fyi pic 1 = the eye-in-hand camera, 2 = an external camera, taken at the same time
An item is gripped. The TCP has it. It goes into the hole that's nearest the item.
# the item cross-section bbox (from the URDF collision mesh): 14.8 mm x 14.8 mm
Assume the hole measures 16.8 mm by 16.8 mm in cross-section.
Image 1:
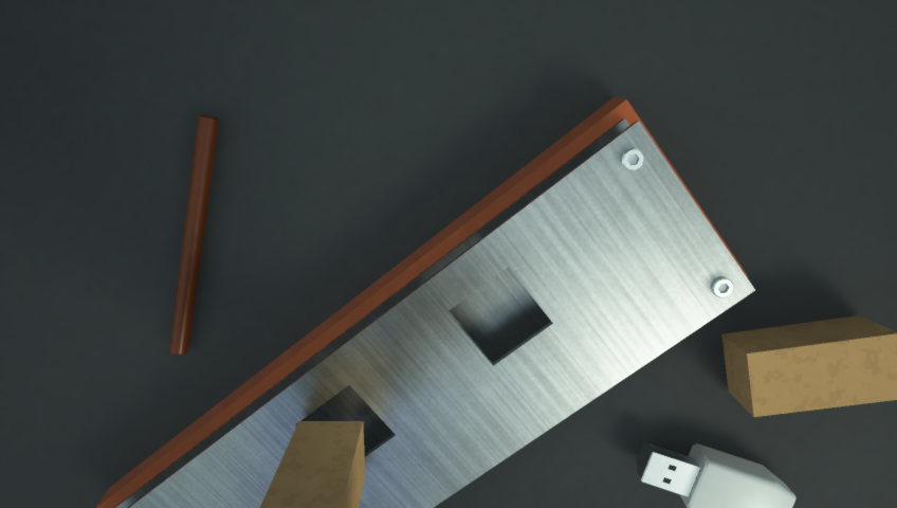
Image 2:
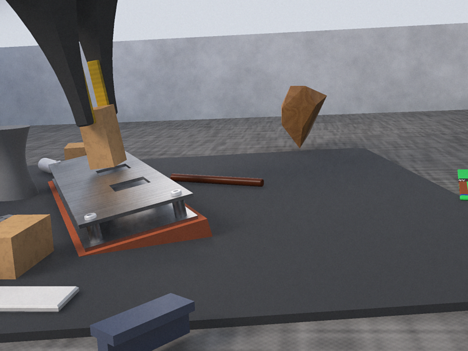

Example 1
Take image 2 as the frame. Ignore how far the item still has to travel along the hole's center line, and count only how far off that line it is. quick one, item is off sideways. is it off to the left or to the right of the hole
to the left
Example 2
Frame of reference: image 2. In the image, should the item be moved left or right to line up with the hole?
Right
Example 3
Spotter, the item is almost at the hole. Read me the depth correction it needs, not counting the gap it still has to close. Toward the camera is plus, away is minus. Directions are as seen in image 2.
+4.3 mm
